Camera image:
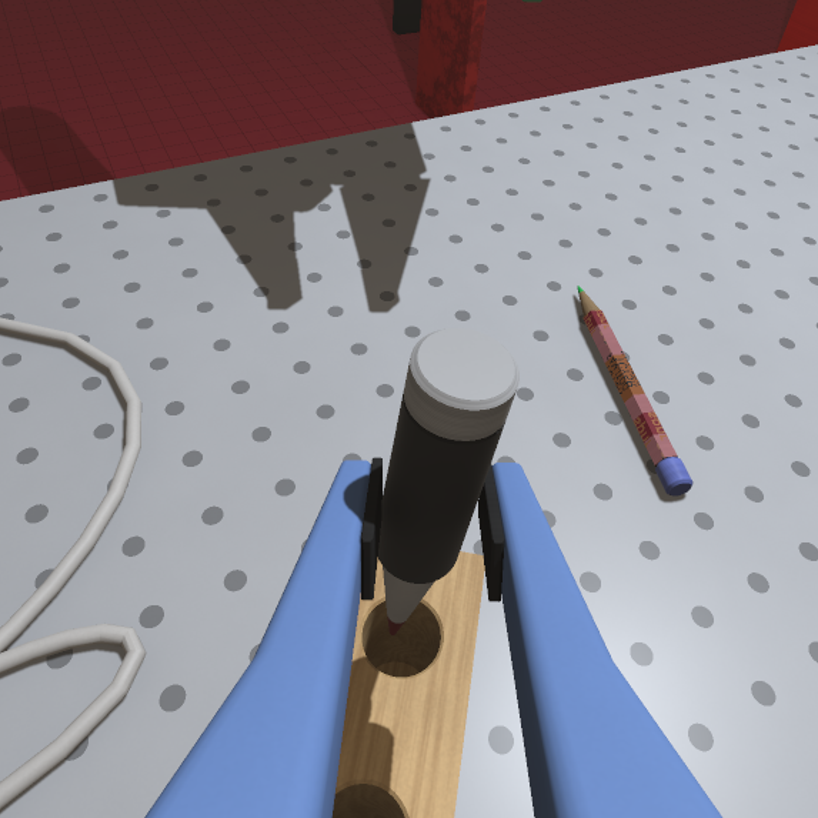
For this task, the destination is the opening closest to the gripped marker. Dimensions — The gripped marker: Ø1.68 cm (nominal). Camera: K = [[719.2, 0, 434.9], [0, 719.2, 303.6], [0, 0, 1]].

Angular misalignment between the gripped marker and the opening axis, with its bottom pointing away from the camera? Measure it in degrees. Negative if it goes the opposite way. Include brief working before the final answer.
Bottom at (392, 631)
50 mm back along its center line: (425, 511)
If it were straight, that would be at (402, 514)
The difference has a component of 5.3 px farther from the camera
At about 4.78 px/mm, that's 5.3 / 4.78 = 1.1 mm
Its top leans asin(1.1 / 50) = 1° that way, so its bottom points closer to the camera
So: -1

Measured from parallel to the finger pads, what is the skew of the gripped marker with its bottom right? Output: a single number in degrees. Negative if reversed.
-8
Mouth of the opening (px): (401, 634)
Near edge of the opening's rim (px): (397, 676)
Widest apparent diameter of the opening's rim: 80 px
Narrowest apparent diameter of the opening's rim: 79 px
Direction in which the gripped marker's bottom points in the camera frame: [-0.16, 0.74, 0.65]
